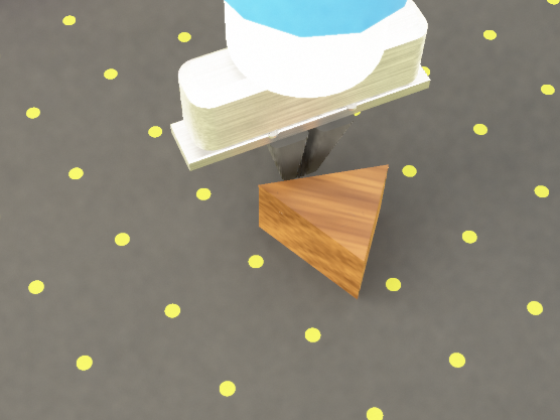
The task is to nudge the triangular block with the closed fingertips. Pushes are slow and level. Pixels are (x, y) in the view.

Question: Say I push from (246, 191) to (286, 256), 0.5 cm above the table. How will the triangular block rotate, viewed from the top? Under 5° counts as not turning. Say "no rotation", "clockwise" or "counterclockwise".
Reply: counterclockwise
